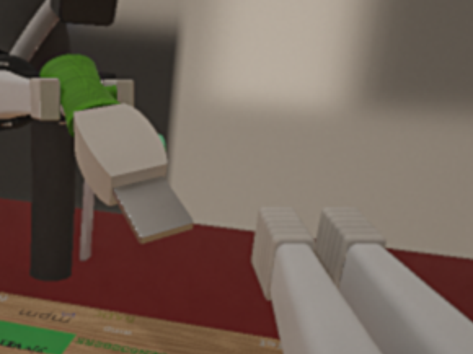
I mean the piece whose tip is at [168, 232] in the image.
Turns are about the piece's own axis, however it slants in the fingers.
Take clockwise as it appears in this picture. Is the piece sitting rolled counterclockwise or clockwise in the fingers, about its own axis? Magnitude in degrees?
9° counterclockwise
